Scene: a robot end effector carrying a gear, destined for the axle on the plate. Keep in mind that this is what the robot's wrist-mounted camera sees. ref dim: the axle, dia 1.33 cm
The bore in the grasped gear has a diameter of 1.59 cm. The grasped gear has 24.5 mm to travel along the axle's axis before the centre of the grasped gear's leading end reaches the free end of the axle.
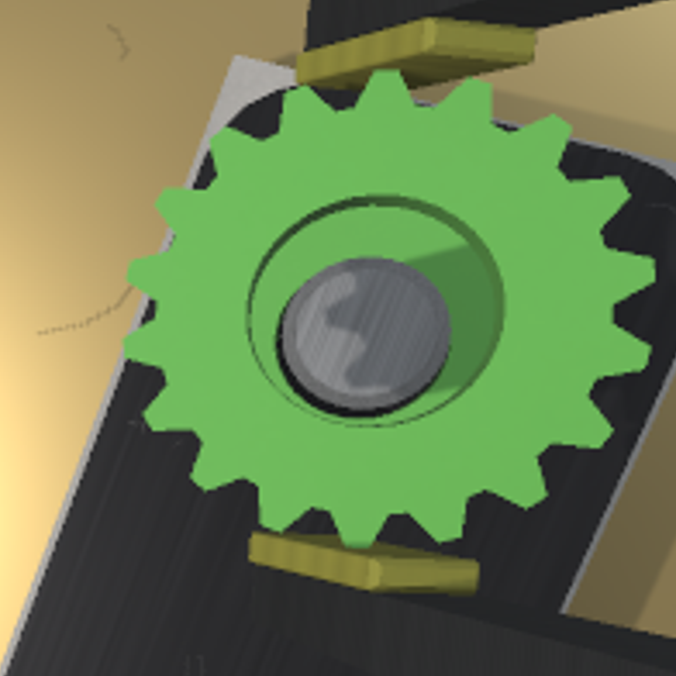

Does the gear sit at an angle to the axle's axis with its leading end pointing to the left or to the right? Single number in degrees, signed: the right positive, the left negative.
0
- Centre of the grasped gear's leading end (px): [369, 316]
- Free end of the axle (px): [364, 332]
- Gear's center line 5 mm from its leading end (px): [370, 312]
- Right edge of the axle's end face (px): [436, 331]
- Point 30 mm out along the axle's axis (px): [373, 317]
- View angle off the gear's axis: 3 deg
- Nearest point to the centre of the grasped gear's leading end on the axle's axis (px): [371, 321]
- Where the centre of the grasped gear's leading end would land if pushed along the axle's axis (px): [363, 328]
